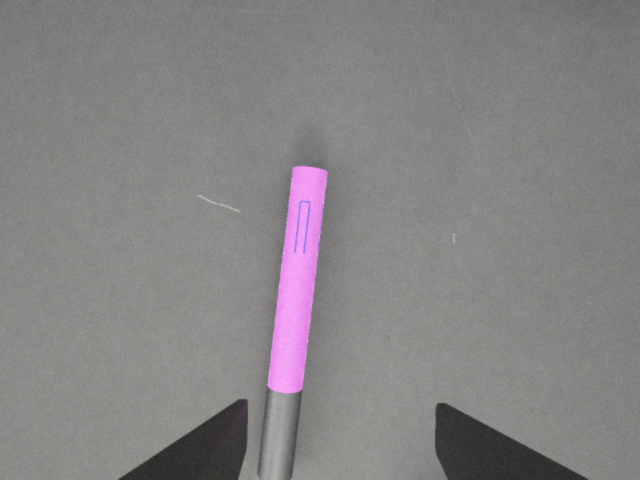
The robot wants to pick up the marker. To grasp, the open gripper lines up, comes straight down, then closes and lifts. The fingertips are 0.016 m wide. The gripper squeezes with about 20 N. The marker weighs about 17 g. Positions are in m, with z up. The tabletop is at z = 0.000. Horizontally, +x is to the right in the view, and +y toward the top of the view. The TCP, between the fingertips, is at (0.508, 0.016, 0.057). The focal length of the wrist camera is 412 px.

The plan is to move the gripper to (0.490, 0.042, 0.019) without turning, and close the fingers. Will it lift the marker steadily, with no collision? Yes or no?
No

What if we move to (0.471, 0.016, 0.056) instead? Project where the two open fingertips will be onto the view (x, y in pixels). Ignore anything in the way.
(142, 422) and (329, 425)

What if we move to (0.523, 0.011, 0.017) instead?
(298, 394) and (444, 397)

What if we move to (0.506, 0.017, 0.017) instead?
(259, 380) and (405, 382)
